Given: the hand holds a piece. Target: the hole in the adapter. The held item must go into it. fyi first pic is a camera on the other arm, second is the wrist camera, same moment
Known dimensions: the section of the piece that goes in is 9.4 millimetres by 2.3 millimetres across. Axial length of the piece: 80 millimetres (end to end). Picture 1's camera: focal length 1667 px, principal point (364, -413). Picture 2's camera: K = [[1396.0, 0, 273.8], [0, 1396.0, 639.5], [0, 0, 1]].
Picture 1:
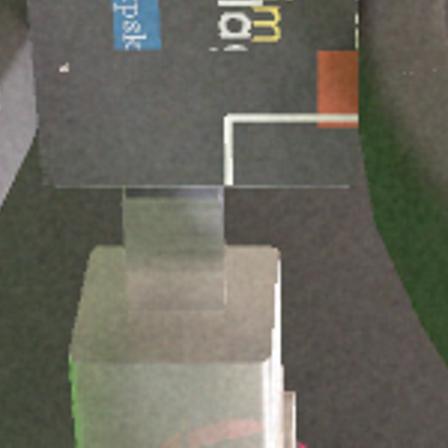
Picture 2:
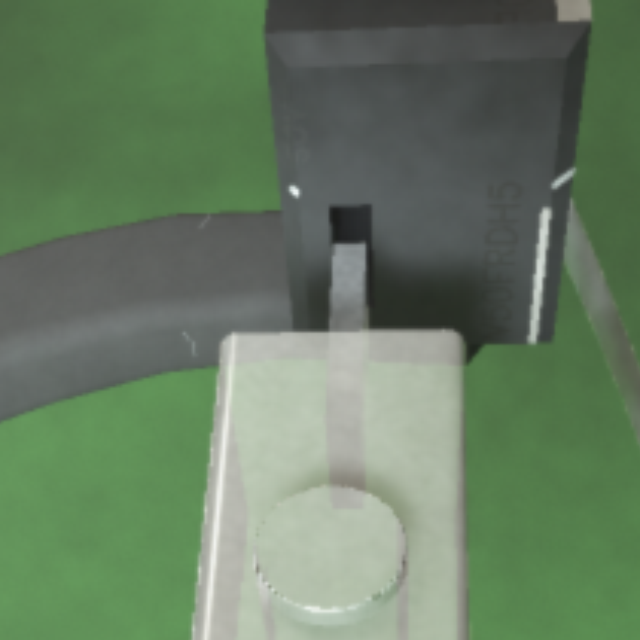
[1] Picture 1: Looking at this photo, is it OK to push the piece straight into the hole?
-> Yes. It's lined up and straight, so slide it straight in.
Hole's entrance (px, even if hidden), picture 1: (167, 160)
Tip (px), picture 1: (172, 190)
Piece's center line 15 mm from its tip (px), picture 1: (178, 314)
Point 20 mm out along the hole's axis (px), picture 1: (176, 326)
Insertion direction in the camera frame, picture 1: [0.00, -0.94, -0.35]
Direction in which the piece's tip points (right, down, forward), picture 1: [0.00, -0.94, -0.35]
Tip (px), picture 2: (352, 290)
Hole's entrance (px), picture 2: (352, 259)
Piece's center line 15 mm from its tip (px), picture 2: (346, 449)
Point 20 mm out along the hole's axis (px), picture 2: (344, 469)
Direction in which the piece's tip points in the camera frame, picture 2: [0.06, -0.85, 0.52]
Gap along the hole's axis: 0.4 cm
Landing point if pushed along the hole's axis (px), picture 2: (353, 256)
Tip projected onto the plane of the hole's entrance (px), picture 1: (170, 159)
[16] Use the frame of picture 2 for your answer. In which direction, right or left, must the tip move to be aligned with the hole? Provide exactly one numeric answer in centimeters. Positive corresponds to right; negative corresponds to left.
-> 0.0
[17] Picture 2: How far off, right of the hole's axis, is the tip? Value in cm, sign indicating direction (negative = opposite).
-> 0.0
